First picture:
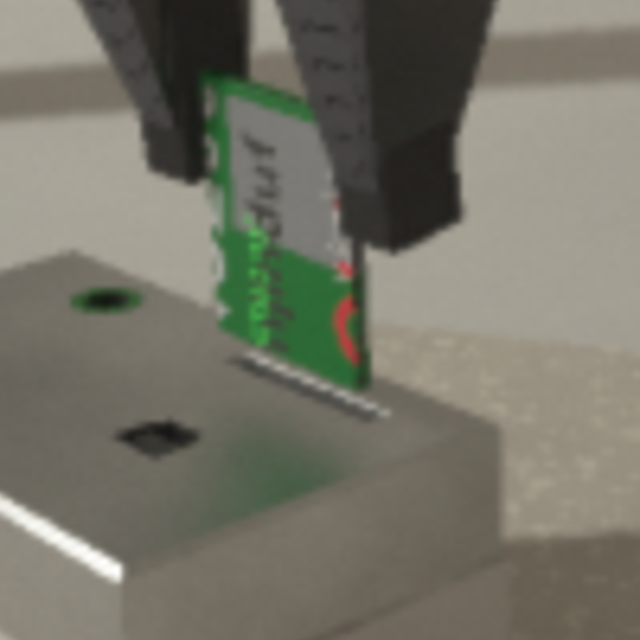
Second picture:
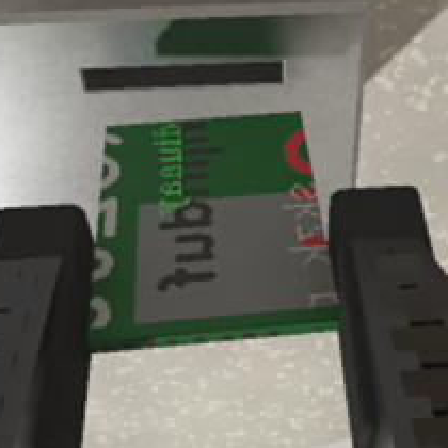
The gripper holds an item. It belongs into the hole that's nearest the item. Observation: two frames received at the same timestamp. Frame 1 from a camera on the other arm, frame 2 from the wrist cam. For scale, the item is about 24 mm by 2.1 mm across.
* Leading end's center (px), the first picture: (292, 358)
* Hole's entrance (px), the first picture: (303, 386)
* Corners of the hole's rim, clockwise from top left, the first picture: (225, 360), (245, 353), (387, 413), (366, 421)
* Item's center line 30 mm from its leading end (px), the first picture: (279, 110)
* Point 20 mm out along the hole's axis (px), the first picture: (298, 223)
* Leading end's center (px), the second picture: (204, 124)
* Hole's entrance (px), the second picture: (184, 77)
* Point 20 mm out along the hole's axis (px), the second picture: (178, 179)
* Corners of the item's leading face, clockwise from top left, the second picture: (106, 124), (300, 110), (300, 123), (109, 138)
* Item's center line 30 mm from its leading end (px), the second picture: (215, 320)
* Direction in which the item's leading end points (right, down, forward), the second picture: [-0.10, -0.72, 0.69]
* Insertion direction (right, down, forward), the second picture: [-0.06, -0.68, 0.73]
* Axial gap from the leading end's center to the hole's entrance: 5.3 mm
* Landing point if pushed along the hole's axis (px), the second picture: (205, 100)
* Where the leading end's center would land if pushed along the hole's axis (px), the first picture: (293, 400)
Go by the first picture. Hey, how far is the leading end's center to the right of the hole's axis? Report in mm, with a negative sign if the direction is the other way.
-1.2
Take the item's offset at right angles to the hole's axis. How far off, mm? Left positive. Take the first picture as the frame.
1.2 mm
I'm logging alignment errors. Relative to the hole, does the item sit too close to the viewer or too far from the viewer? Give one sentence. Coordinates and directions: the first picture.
It sits too close to the viewer.
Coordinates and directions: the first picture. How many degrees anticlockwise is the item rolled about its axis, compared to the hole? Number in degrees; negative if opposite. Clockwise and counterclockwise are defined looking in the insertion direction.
1
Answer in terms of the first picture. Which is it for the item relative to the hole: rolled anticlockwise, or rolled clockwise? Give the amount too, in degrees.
Anticlockwise, 1°
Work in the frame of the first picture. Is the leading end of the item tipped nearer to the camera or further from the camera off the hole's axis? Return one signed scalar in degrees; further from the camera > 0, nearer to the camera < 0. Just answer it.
4
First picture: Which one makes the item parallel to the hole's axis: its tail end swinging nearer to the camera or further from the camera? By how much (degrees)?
Further, 4°
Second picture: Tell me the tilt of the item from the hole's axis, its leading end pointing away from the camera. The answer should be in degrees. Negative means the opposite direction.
-3
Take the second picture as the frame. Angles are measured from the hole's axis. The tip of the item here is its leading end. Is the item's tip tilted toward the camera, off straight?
Yes.
